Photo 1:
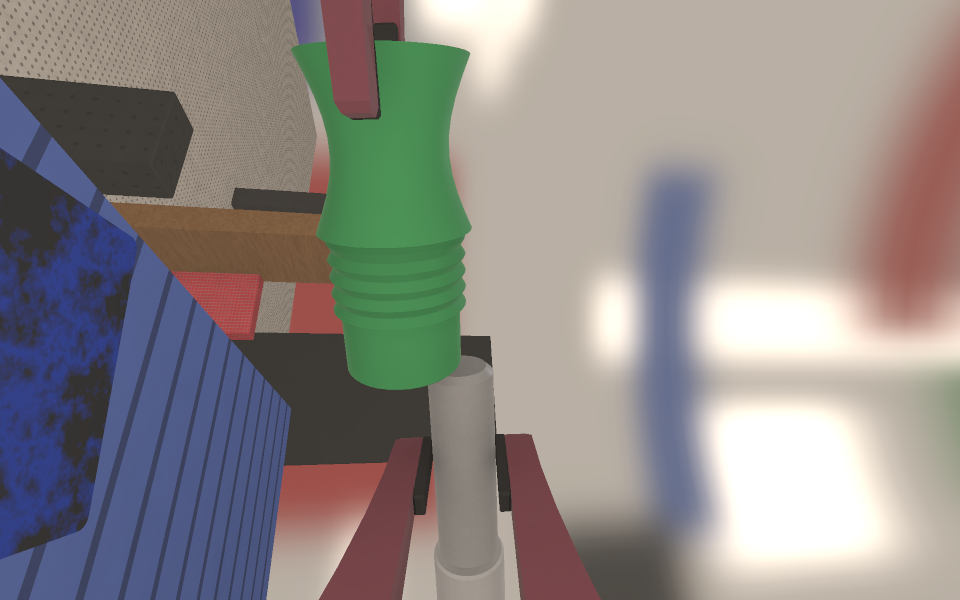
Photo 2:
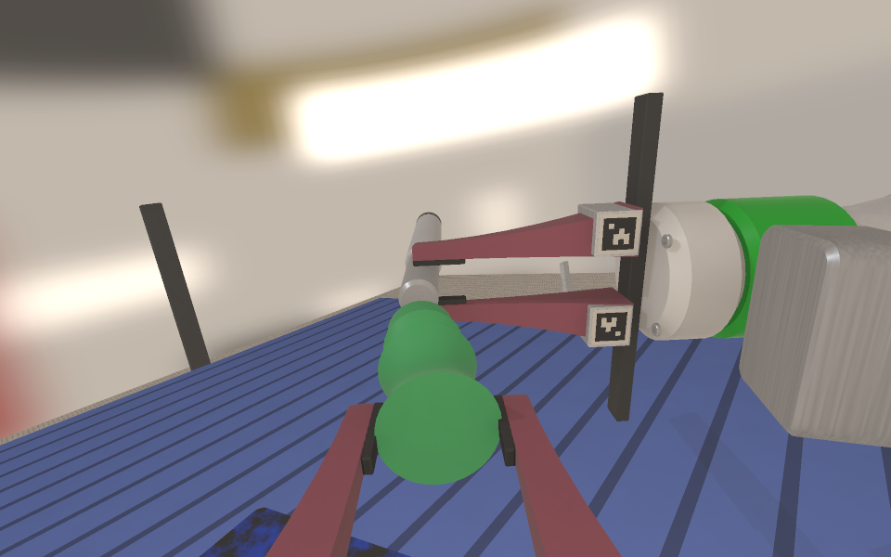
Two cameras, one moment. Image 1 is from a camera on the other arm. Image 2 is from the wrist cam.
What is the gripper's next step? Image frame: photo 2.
Tilt the held cover's rear end 6 degrees to the left and 3 degrees further from the camera, pivoting on its leading end. Shift the held cover 2.4 mm to the left and 11.5 mm nearer to the camera. Then guide it straight on.
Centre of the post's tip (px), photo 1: [459, 365]
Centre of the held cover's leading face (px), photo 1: [405, 360]
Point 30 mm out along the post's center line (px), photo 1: [453, 227]
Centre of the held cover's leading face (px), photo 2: [421, 332]
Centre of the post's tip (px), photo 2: [418, 299]
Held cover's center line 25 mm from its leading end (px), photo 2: [426, 363]
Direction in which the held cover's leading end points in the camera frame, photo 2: [-0.13, -0.26, 0.96]
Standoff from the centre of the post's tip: 2.0 mm
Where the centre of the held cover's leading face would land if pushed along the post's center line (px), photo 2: [421, 329]
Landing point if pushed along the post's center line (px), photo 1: [406, 368]
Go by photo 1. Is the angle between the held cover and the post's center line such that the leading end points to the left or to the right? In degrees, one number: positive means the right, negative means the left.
-1
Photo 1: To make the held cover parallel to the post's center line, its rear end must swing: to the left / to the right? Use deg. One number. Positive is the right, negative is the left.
-1
